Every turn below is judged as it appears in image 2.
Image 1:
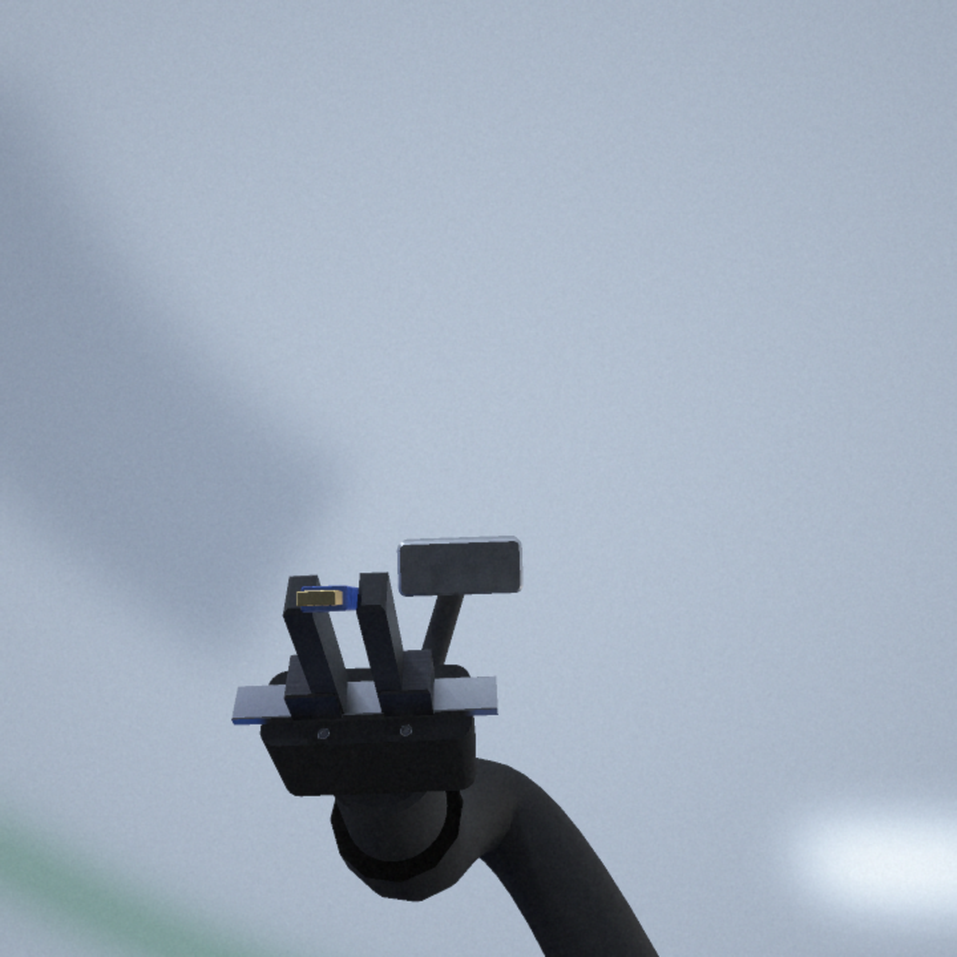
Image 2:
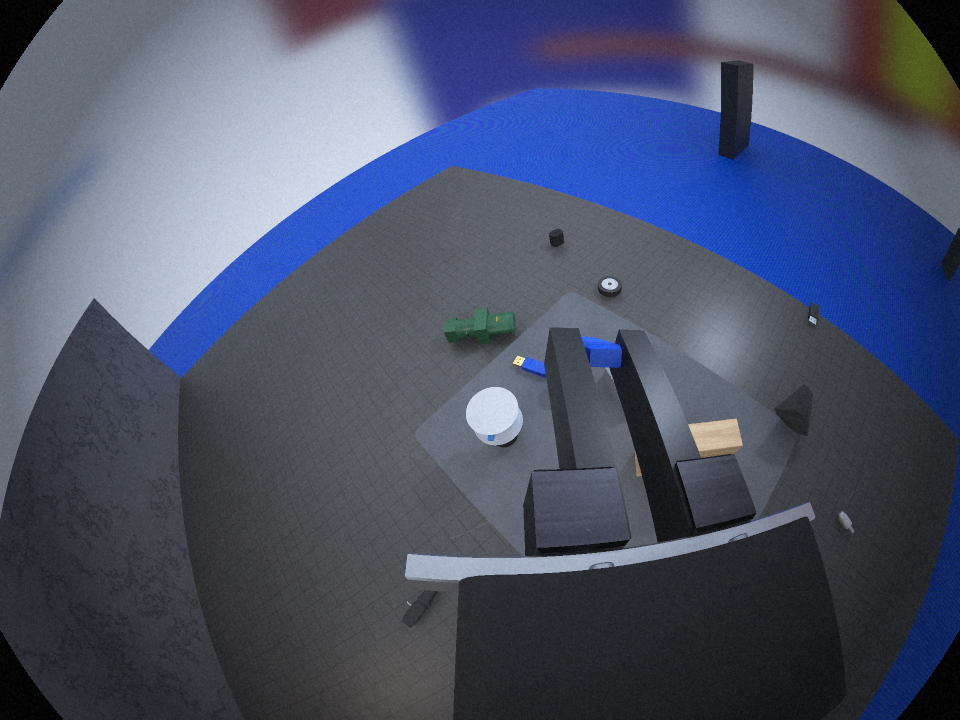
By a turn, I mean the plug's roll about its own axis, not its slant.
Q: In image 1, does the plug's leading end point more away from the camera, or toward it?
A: Toward
